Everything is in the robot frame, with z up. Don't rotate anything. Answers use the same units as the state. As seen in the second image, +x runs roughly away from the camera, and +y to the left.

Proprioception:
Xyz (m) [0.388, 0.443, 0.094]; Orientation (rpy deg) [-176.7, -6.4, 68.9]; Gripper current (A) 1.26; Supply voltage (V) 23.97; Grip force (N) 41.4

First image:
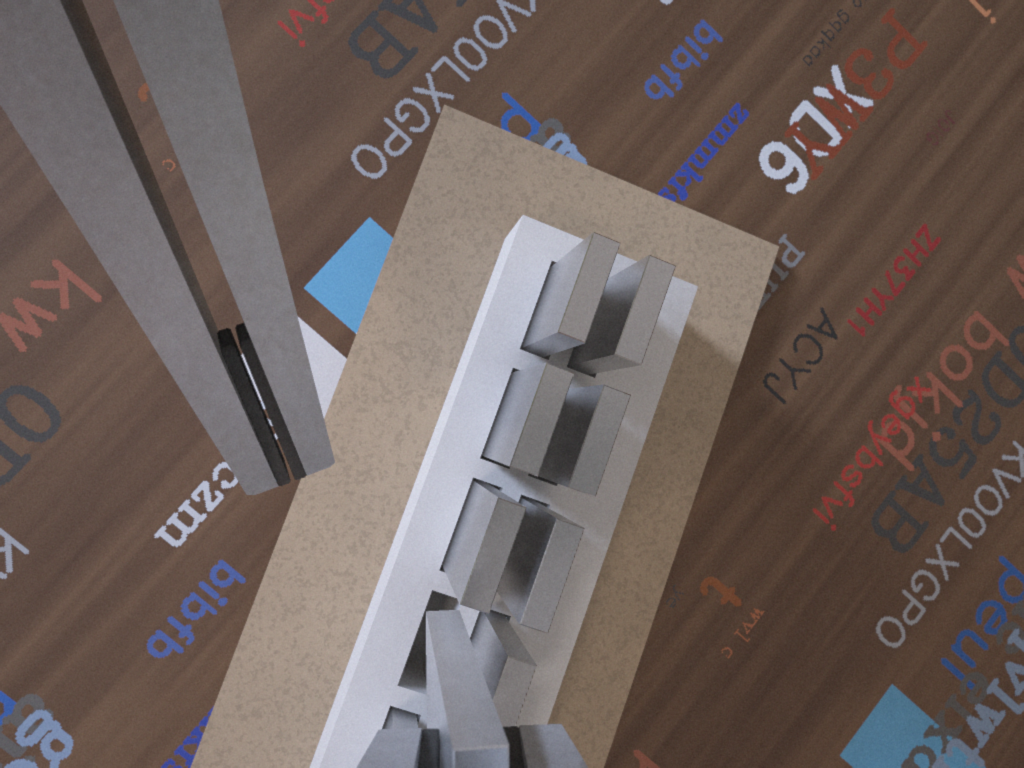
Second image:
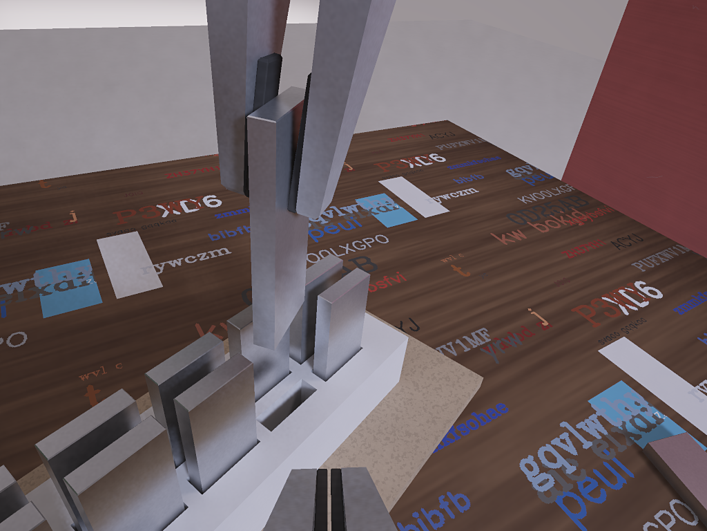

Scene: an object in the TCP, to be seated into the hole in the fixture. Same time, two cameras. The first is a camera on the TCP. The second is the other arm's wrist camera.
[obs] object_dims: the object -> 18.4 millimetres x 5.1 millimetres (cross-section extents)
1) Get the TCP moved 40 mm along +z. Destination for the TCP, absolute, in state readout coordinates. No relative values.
[0.388, 0.443, 0.134]
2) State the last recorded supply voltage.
23.97 V
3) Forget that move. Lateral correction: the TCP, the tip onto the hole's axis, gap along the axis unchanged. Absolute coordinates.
[0.394, 0.441, 0.094]
